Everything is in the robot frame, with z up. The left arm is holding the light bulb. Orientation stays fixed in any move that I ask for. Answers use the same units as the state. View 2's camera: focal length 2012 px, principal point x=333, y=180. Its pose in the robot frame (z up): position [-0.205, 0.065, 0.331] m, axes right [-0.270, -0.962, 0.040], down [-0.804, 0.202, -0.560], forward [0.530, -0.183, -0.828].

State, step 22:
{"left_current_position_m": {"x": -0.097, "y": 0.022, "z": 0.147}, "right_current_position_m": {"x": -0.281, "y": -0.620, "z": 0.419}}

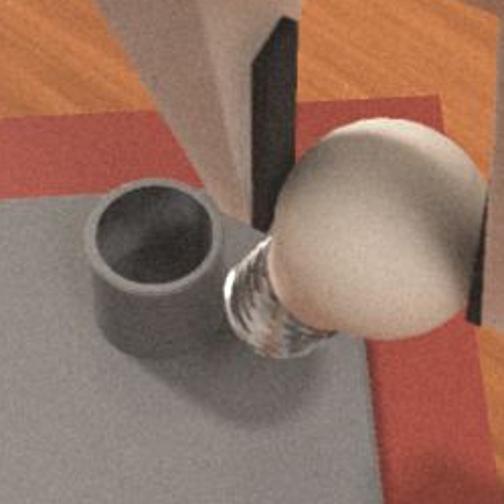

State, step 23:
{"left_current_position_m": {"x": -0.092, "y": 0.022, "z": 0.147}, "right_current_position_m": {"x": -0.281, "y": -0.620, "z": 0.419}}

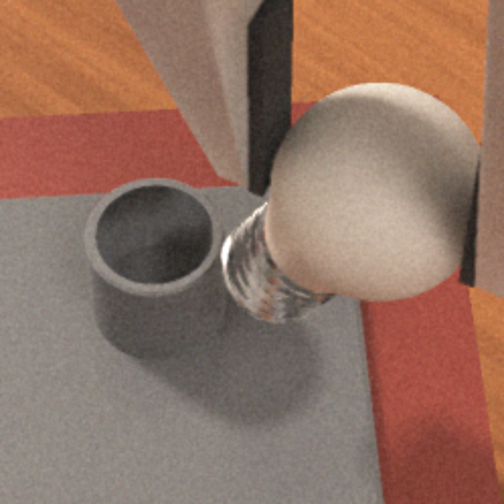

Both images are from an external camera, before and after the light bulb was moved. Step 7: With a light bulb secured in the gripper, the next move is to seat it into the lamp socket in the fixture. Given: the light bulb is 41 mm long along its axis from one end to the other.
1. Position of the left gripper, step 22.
{"x": -0.097, "y": 0.022, "z": 0.147}

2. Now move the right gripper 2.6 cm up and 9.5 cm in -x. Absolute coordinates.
{"x": -0.376, "y": -0.620, "z": 0.445}

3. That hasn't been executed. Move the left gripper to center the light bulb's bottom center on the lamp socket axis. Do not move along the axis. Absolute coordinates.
{"x": -0.081, "y": 0.034, "z": 0.147}
